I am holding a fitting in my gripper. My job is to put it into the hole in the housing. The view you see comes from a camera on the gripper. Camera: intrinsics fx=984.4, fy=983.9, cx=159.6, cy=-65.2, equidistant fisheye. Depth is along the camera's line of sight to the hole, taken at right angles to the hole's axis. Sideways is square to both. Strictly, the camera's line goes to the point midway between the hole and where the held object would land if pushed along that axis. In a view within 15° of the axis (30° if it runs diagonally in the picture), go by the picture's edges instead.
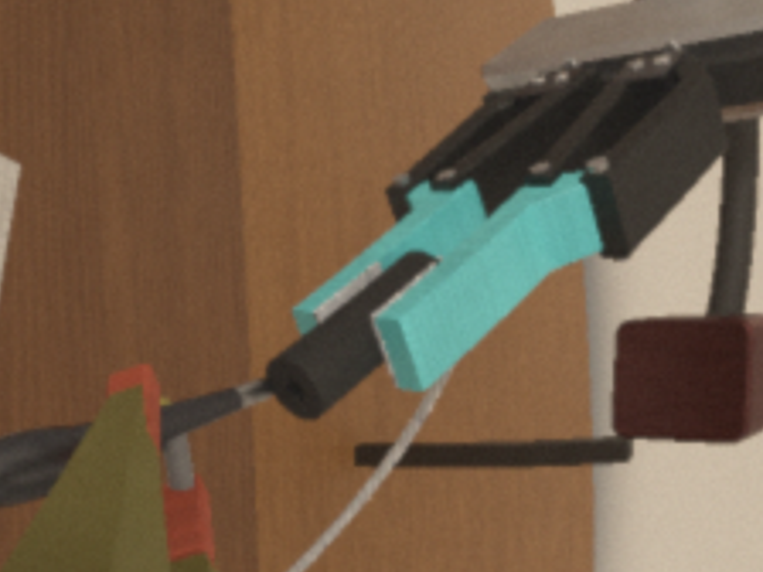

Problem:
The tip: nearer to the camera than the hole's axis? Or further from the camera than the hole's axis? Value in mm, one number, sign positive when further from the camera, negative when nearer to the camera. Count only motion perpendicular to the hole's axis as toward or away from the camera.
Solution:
5.0
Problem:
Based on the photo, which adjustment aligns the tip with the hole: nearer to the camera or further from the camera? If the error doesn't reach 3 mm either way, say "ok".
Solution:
nearer
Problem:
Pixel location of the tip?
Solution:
(269, 386)
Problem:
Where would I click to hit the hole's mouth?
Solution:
(293, 390)
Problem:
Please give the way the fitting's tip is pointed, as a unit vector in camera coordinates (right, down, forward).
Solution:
[0.86, -0.06, 0.51]
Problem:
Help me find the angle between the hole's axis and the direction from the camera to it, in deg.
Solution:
60
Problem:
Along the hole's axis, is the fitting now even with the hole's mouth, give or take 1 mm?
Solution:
yes
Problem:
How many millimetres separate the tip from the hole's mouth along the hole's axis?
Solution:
0.6 mm
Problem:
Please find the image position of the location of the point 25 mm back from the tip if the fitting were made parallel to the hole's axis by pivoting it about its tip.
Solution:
(172, 458)
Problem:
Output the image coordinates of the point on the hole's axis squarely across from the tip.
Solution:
(291, 392)
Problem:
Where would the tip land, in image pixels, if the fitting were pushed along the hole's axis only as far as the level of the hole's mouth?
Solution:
(271, 384)
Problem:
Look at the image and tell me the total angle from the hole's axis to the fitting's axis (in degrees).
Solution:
15
